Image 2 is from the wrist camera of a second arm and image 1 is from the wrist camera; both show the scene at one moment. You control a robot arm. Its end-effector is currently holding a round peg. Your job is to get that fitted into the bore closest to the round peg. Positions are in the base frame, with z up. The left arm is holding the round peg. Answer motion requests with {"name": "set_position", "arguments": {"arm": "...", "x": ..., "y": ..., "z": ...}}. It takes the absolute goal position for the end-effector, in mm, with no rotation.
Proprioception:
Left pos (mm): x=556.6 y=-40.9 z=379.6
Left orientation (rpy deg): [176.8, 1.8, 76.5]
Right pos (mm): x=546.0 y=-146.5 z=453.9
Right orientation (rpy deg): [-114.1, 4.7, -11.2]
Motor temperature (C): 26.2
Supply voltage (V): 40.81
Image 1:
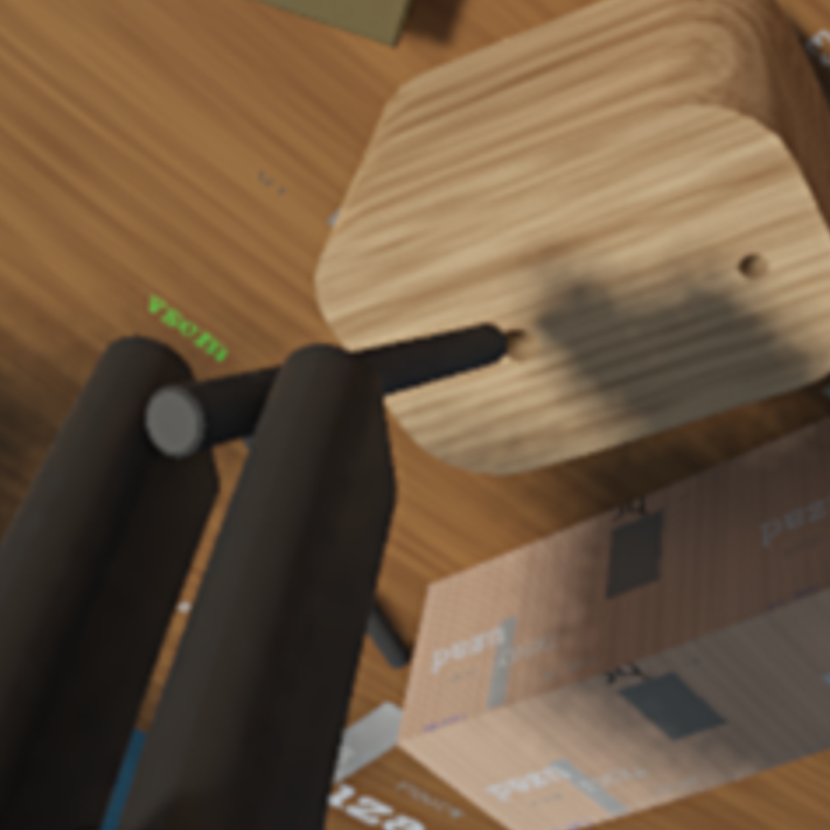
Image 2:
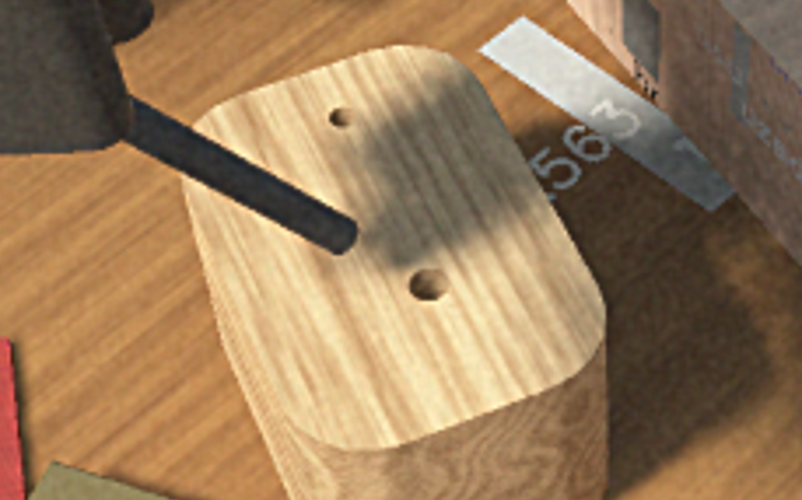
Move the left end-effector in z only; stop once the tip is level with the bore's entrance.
{"name": "set_position", "arguments": {"arm": "left", "x": 556.6, "y": -40.9, "z": 369.0}}
